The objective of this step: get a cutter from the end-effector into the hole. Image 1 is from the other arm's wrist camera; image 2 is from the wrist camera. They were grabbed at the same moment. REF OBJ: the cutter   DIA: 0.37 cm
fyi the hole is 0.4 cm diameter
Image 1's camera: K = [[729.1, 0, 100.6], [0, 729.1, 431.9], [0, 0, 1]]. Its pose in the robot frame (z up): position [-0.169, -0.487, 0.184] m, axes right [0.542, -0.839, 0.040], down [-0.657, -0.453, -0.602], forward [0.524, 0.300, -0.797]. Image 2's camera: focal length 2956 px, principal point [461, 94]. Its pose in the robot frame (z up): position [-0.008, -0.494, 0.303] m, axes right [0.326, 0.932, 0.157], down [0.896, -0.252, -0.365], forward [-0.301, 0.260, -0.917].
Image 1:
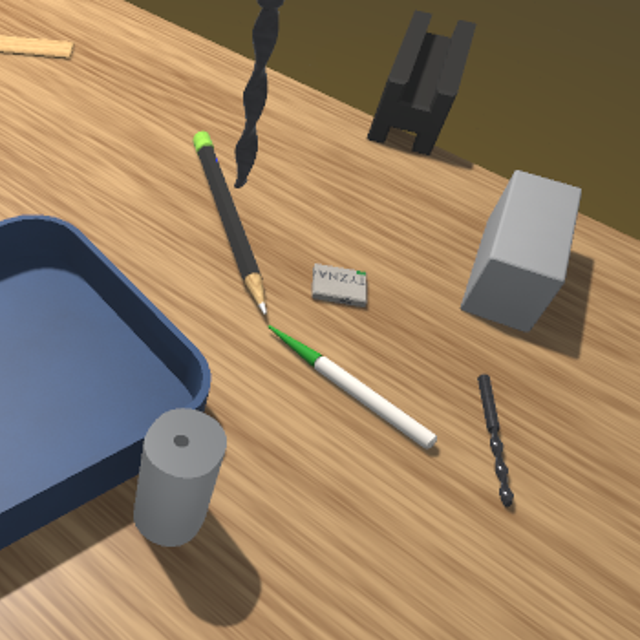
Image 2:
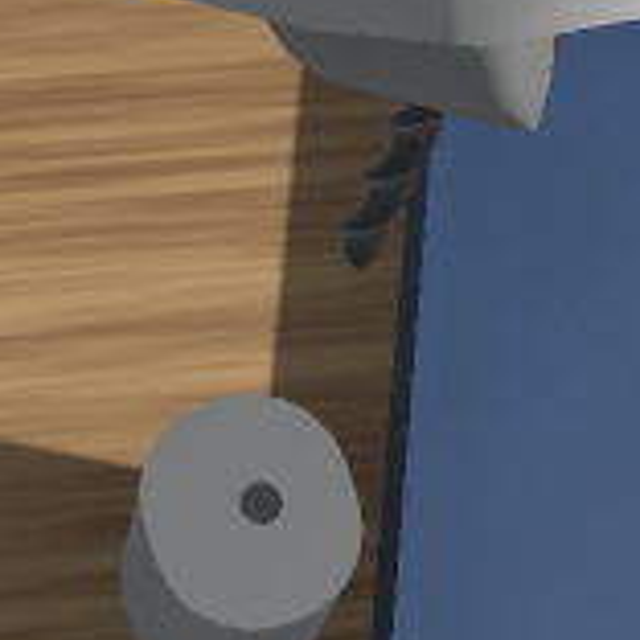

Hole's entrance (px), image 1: [181, 441]
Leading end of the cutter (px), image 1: [240, 183]
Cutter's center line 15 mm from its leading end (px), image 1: [254, 97]
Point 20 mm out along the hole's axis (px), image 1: [192, 389]
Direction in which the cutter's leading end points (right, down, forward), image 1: [0.01, 0.62, 0.79]
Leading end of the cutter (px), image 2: [354, 245]
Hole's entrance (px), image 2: [260, 503]
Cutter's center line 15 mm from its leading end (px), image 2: [393, 166]
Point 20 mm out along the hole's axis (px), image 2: [282, 448]
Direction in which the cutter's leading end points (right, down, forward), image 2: [-0.20, 0.39, 0.90]
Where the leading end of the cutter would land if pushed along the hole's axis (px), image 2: [253, 504]
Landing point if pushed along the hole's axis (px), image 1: [183, 442]

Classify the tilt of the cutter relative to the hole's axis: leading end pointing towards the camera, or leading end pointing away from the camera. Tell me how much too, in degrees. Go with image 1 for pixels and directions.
0.3 degrees towards

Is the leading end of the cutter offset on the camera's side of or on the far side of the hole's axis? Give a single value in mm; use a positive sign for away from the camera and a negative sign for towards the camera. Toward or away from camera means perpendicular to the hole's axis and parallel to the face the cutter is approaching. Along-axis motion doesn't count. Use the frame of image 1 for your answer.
-0.3

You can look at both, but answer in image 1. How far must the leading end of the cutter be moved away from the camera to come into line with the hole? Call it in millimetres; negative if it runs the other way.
+0.3

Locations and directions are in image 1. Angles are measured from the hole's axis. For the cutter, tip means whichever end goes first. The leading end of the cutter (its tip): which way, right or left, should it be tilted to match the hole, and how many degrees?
Left, 2.8°

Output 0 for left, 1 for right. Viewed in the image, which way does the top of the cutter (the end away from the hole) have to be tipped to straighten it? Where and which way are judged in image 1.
1
